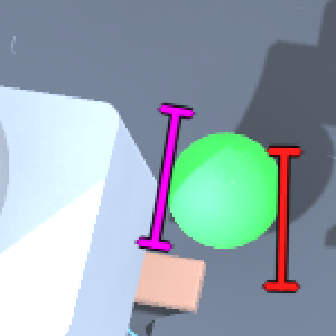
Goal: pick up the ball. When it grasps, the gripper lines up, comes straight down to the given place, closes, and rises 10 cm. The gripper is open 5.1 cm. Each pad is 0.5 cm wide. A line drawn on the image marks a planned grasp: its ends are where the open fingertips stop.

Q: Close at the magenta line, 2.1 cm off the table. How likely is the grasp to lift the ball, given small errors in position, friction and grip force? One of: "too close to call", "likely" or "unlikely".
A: unlikely
